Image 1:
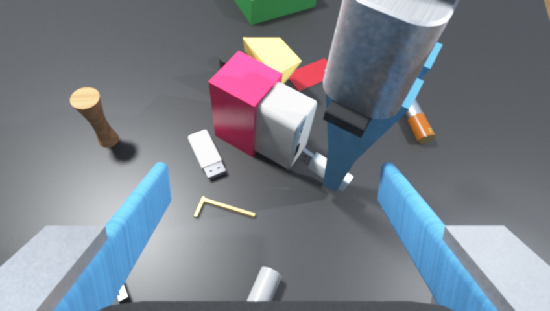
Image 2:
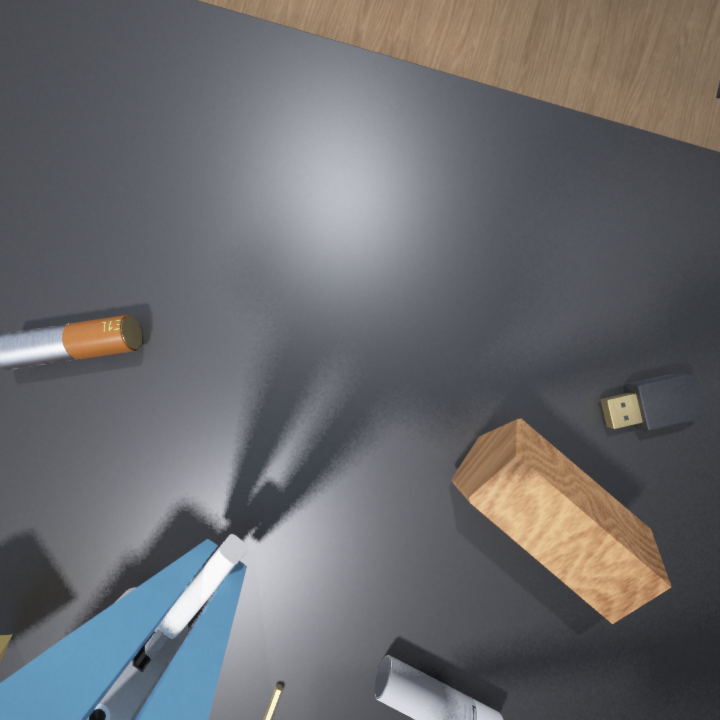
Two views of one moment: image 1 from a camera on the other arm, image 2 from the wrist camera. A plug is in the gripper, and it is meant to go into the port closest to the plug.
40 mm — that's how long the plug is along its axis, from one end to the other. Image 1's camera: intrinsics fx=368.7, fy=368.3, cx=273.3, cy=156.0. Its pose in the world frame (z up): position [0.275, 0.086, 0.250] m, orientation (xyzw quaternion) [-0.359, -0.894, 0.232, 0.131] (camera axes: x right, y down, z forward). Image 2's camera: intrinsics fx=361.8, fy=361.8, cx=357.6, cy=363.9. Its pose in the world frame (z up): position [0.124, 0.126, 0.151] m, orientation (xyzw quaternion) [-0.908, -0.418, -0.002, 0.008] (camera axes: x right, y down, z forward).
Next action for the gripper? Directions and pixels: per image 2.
Swing the plug's tail end 4° left and 3° towards the camera, pivoting on its leading end. Shift the plug 0.0007 m left. Then guide it straight in.
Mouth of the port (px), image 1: (297, 149)
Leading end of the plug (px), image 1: (301, 153)
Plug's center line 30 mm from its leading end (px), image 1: (336, 176)
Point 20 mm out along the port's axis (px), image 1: (321, 163)
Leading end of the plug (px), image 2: (156, 640)
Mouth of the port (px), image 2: (148, 648)
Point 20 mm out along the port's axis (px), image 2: (182, 601)
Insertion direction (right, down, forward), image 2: [-0.59, 0.81, -0.02]
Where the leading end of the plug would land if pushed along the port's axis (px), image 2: (149, 650)
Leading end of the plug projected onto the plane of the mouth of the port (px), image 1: (296, 150)

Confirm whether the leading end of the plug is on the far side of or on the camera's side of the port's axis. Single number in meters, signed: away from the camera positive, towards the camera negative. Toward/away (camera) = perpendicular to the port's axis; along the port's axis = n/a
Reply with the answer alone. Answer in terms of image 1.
-0.0007
